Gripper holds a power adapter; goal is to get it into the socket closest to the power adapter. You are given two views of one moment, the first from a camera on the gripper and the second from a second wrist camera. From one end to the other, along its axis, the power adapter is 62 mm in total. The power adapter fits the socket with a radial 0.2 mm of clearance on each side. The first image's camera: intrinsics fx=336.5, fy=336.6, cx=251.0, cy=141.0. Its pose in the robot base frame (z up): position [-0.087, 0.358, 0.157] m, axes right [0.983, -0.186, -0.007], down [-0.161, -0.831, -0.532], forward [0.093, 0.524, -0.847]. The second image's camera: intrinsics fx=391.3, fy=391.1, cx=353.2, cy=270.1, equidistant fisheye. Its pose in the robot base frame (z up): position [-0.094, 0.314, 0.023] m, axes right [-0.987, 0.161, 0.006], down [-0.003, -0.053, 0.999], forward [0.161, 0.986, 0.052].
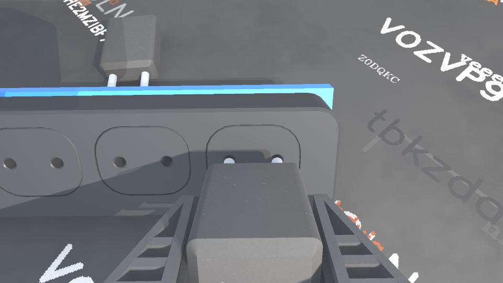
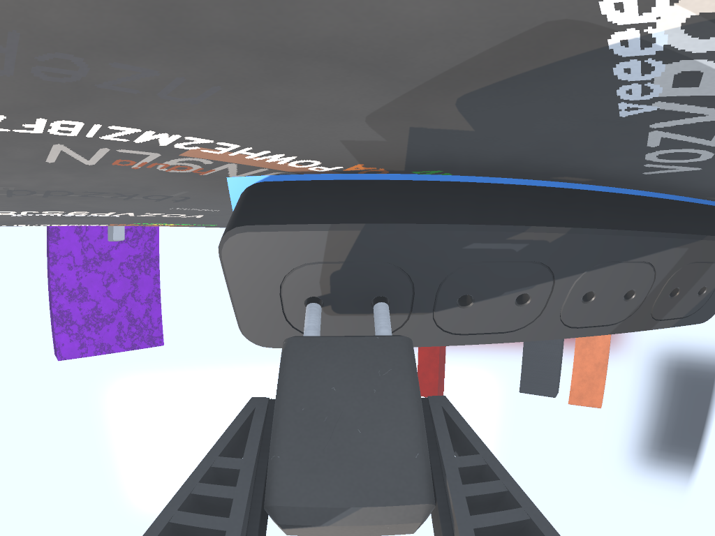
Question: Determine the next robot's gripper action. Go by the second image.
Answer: It's lined up and straight, so guide it straight in.
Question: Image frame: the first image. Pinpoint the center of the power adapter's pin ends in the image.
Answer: (253, 162)
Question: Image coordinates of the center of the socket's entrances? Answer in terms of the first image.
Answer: (253, 160)
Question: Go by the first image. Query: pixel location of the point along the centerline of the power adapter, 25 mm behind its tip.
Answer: (253, 194)
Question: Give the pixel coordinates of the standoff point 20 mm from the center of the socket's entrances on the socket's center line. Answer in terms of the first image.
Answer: (253, 184)
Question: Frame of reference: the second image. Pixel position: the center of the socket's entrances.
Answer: (347, 303)
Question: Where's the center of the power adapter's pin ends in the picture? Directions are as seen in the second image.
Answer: (347, 306)
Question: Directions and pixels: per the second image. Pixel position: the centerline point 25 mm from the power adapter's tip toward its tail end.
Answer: (348, 380)
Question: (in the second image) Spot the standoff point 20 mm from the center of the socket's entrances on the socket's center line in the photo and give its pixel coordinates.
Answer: (347, 359)
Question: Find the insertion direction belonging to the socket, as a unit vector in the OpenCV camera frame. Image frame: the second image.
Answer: [-0.02, -0.64, 0.77]
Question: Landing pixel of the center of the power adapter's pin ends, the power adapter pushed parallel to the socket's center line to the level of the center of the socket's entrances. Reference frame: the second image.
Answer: (347, 303)
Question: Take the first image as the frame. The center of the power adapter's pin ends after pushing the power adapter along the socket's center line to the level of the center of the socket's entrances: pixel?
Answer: (253, 160)
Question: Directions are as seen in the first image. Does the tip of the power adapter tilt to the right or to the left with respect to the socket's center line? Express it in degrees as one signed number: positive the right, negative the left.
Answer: 0
